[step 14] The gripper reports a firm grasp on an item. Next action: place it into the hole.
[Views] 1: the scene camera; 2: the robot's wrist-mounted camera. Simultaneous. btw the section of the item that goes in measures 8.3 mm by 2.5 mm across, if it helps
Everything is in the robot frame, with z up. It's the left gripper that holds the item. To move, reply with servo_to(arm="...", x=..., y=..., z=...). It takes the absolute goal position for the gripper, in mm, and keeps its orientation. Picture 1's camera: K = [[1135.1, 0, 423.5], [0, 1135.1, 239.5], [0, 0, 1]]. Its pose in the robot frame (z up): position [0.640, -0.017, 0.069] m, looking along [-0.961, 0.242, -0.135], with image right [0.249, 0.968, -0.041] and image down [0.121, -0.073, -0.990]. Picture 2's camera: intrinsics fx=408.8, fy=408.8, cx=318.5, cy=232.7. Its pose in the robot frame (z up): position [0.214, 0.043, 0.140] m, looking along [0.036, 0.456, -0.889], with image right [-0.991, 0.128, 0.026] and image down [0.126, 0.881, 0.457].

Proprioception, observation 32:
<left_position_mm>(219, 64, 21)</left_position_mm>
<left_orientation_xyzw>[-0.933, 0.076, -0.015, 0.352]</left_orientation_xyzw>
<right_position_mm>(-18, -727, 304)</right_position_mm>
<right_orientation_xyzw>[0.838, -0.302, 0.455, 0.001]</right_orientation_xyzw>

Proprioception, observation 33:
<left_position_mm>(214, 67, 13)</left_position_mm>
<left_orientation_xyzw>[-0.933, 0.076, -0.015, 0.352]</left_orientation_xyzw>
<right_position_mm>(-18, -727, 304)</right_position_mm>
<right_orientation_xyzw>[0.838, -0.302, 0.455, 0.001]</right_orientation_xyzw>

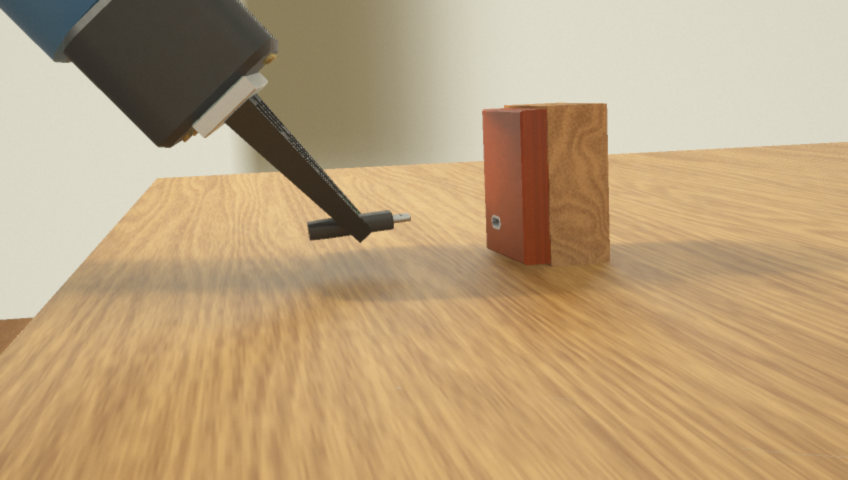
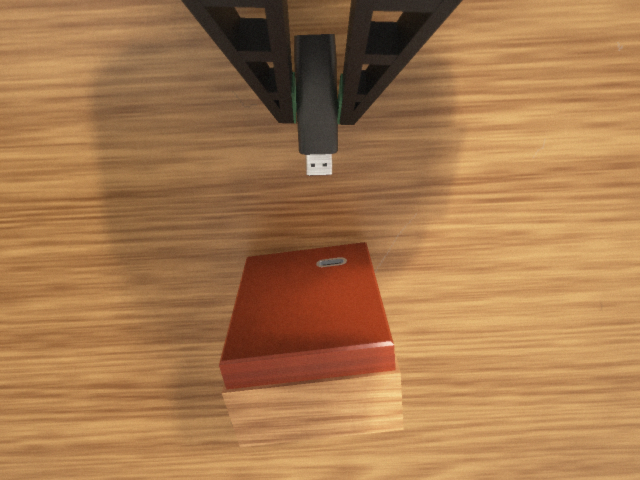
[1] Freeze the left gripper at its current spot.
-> servo_to(arm="left", x=214, y=67, z=13)

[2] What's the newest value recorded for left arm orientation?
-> [-0.933, 0.076, -0.015, 0.352]

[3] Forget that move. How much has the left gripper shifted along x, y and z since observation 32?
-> (-5, 3, -8)

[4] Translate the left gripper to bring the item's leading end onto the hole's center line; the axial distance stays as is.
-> servo_to(arm="left", x=214, y=67, z=8)
